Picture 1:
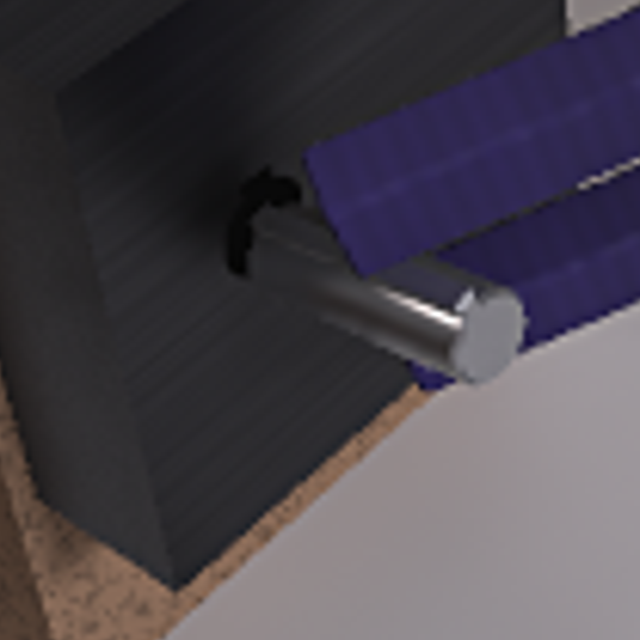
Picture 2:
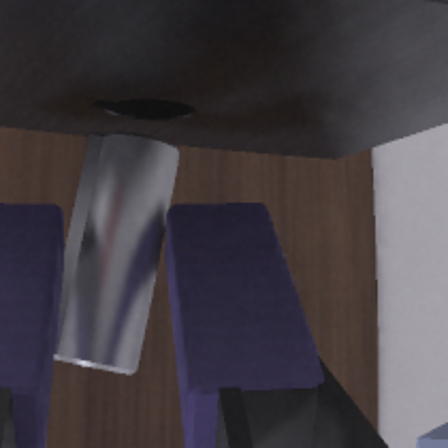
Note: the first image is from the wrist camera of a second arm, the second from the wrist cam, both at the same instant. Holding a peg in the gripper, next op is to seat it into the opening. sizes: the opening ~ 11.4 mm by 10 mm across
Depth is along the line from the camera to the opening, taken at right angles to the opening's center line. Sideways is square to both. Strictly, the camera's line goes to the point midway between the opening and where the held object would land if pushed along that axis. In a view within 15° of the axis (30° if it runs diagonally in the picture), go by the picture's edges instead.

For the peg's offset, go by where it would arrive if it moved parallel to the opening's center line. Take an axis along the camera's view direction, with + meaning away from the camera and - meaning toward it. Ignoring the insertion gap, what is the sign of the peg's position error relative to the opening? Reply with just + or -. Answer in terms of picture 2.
+
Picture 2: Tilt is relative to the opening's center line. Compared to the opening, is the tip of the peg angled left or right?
Right.
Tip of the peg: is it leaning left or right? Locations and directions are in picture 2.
Right.
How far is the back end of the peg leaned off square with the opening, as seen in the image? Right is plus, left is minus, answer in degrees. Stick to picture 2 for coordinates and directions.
-9°
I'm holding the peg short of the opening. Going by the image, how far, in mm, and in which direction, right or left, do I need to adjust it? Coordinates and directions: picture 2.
1 mm, right
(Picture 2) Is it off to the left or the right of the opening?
left
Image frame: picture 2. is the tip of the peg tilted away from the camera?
yes
